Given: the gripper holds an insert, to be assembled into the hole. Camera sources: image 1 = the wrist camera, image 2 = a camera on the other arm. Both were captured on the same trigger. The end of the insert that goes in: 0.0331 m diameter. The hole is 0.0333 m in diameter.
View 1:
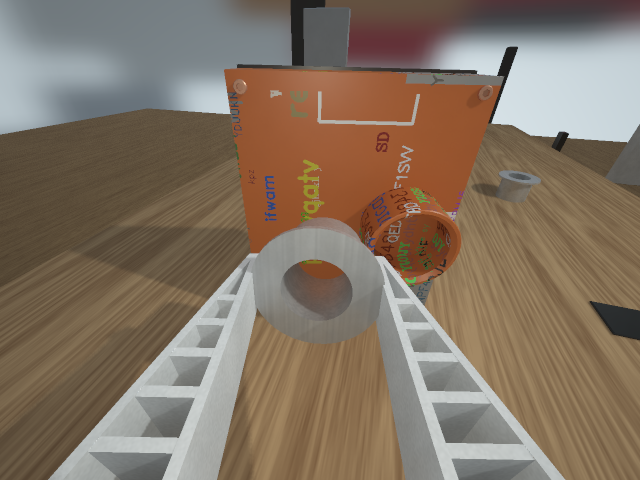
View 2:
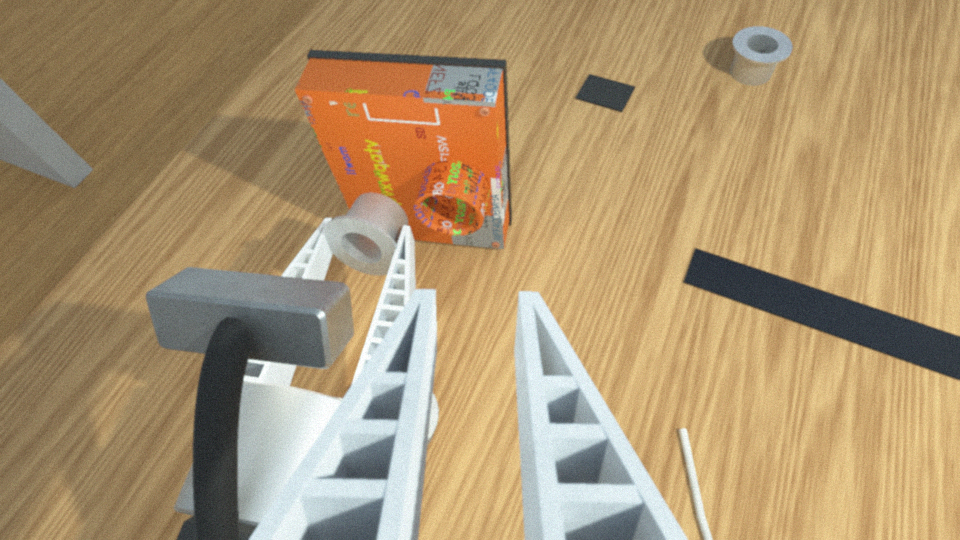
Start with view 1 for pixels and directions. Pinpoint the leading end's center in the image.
[323, 254]

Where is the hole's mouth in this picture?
[413, 252]

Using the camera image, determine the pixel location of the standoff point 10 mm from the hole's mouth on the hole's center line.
[419, 266]

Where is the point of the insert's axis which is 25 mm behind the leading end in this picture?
[316, 287]

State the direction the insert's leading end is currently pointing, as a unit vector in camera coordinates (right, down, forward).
[0.11, -0.41, 0.91]

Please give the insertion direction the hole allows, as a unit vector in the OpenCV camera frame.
[0.01, -0.56, 0.83]

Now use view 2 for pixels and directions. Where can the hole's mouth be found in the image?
[448, 215]

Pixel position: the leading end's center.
[381, 214]

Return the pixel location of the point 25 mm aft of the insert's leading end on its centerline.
[363, 245]

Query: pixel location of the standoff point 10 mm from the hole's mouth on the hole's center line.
[444, 229]

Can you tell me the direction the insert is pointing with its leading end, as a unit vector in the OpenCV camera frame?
[0.28, -0.73, 0.62]

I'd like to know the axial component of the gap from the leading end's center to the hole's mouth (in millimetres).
4.4 mm

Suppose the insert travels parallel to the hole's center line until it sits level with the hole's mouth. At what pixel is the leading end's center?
[383, 208]

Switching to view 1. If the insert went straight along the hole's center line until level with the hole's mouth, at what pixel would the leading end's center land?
[323, 248]

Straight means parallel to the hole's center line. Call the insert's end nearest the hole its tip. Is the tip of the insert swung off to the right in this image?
Yes.

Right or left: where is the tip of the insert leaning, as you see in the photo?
right

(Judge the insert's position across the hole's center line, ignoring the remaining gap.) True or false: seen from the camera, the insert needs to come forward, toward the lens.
False

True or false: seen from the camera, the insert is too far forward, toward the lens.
True

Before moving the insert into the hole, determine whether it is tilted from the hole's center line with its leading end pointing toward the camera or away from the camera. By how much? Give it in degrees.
Away, 11 degrees
